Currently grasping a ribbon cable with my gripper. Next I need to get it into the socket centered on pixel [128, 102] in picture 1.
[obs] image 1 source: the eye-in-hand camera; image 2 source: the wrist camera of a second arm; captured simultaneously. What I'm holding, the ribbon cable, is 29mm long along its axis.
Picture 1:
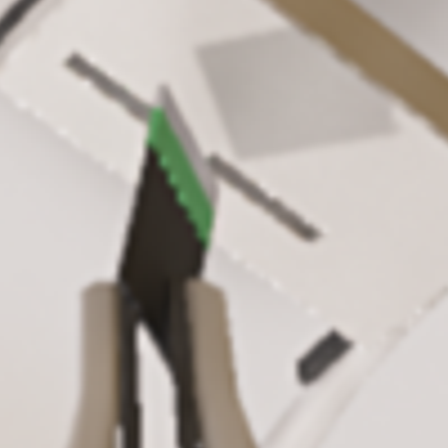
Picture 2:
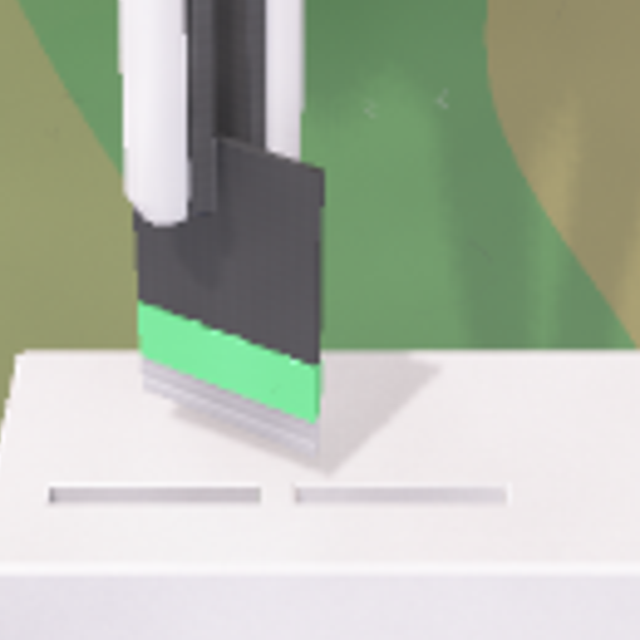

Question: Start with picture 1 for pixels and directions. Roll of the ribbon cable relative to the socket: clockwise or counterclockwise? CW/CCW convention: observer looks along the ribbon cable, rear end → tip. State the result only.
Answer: clockwise
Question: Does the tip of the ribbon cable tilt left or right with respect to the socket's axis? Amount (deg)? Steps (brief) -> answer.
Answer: Tip at [189, 138]
20 mm back along its center line: [163, 266]
If it were straight, that would be at [182, 251]
The difference has a component of 16.4 px left
At about 9.74 px/mm, that's 16.4 / 9.74 = 1.7 mm
Its rear end leans asin(1.7 / 20) = 5° that way, so its tip points right
Answer: right, 5°
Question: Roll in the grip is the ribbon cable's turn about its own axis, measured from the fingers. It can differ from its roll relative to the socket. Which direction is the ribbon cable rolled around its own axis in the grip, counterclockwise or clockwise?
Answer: counterclockwise
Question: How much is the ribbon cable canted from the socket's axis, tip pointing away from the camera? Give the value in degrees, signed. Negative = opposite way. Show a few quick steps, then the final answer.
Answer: If it were straight, the ribbon cable would be seen about 35° from end-on
It's seen about 42° from end-on
Its rear end leans 42 - 35 = 7° away from the camera, so its tip points toward the camera
Answer: -7
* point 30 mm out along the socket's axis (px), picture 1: [107, 270]
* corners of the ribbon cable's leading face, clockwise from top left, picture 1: [157, 84], [167, 82], [220, 189], [211, 191]
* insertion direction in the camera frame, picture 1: [0.10, -0.49, 0.86]
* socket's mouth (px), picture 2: [153, 493]
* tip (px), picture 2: [229, 418]
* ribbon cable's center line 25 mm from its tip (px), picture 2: [224, 186]
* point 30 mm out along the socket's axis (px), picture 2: [140, 182]
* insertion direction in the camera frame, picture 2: [0.00, 0.88, 0.47]
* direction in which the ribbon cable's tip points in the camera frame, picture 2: [0.00, 0.80, 0.59]
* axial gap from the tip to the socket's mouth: 5.0 mm
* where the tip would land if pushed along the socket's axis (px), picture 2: [230, 464]
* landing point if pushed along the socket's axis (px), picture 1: [191, 113]
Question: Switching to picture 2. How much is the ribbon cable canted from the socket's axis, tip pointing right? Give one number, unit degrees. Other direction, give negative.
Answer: 0
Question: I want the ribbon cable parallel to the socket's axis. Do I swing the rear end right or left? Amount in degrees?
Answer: 0°
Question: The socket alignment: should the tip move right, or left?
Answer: left
